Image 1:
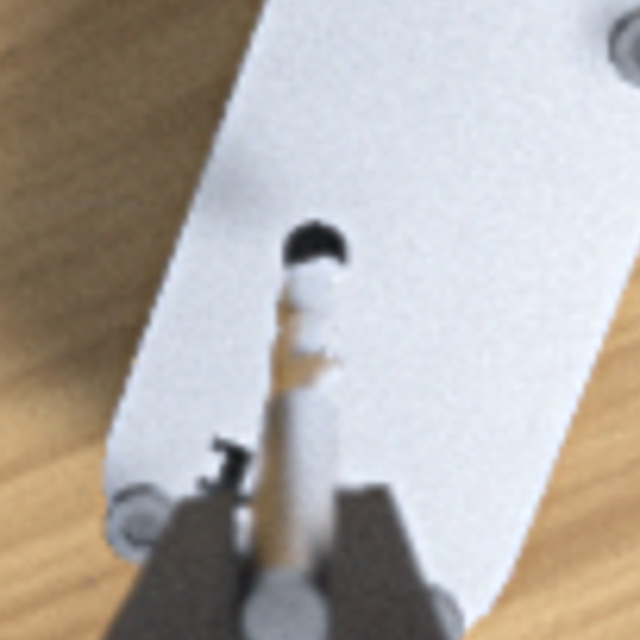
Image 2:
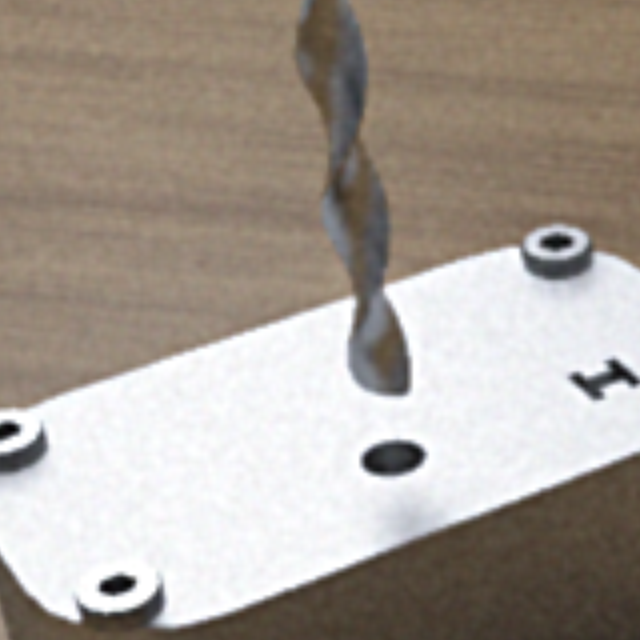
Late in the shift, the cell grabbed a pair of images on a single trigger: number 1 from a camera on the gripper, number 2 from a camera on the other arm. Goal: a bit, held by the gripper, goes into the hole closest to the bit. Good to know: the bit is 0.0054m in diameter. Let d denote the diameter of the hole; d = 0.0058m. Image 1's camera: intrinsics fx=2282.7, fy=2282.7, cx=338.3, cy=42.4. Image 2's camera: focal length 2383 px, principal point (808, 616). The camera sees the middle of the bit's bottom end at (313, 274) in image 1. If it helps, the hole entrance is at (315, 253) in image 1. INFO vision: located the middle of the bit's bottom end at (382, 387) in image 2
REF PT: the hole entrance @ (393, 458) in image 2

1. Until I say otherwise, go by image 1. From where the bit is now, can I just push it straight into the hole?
Yes. It's lined up and straight, so push it straight in.
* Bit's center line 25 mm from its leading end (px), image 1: (306, 361)
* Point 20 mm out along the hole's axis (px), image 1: (309, 315)
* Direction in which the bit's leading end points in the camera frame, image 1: [0.01, -0.15, 0.99]
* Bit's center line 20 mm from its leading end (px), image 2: (349, 173)
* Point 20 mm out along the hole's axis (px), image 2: (361, 253)
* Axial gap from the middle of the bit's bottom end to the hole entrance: 7.1 mm
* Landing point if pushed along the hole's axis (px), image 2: (393, 457)
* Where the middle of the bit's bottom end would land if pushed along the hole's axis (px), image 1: (315, 254)
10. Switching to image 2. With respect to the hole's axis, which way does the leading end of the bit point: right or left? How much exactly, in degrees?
0.1° right
